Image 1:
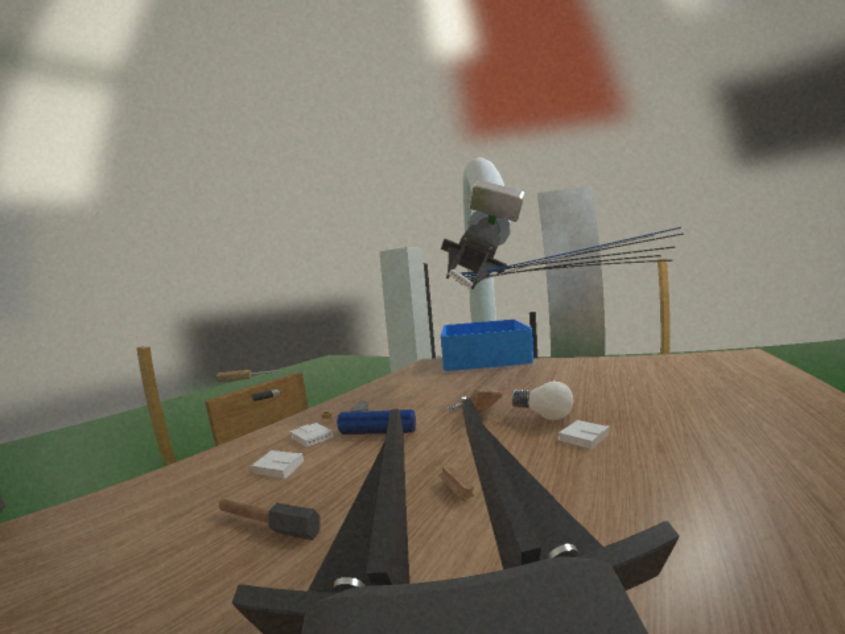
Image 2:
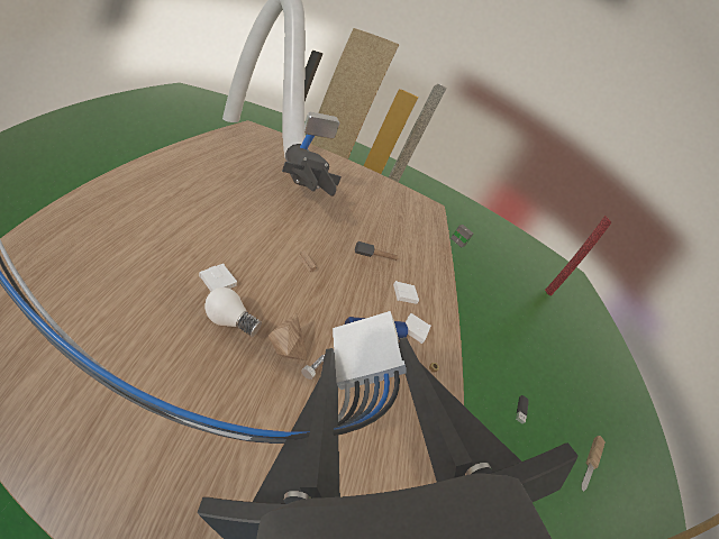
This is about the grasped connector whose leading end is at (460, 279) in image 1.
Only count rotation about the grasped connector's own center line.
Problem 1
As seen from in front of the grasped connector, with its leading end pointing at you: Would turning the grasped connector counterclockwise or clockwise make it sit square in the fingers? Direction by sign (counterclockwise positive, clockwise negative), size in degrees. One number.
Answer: 13.0

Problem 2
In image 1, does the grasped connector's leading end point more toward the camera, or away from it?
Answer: toward

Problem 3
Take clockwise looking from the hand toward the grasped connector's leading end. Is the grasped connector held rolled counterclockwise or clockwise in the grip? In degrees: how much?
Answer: 13.0° counterclockwise
